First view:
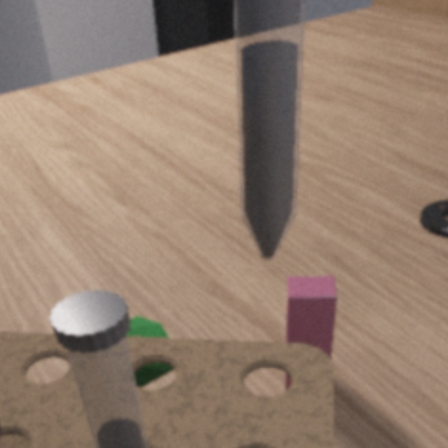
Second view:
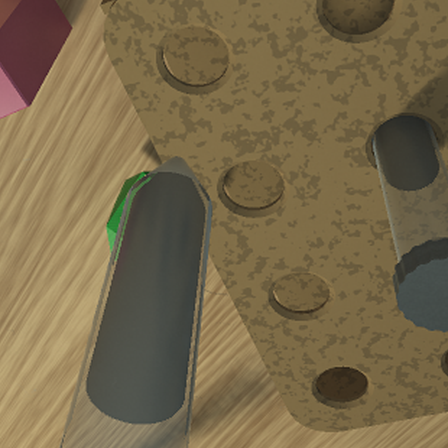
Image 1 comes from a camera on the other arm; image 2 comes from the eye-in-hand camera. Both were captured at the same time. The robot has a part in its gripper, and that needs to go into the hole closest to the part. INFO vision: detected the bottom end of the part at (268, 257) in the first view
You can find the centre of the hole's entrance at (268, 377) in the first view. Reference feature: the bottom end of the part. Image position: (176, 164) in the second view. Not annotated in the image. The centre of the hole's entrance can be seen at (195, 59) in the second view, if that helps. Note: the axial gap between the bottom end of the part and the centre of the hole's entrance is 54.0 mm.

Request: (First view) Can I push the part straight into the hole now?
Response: Yes. It's lined up and straight, so guide it straight in.
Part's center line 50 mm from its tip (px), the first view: (269, 99)
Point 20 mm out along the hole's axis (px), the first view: (268, 337)
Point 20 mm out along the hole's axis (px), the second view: (189, 93)
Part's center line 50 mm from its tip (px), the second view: (146, 329)
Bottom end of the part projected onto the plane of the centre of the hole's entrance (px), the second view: (196, 59)
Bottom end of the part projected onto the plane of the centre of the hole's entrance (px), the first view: (267, 377)
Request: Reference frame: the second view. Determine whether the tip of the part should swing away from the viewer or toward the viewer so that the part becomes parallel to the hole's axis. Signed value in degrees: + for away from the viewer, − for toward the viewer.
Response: 0
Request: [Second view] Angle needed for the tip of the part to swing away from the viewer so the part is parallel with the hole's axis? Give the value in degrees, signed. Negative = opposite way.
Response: 0
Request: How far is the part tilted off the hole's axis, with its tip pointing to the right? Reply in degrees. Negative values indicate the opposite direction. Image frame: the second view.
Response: 0
